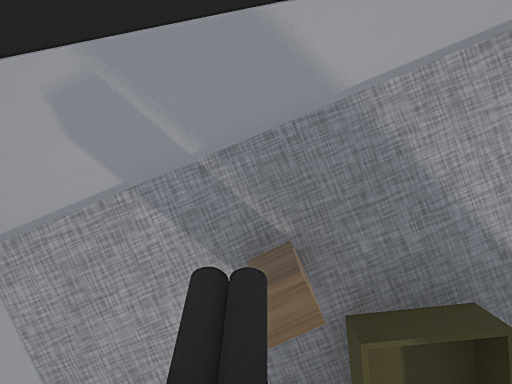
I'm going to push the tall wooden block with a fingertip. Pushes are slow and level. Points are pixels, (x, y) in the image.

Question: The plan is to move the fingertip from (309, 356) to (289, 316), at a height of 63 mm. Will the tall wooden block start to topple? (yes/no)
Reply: yes
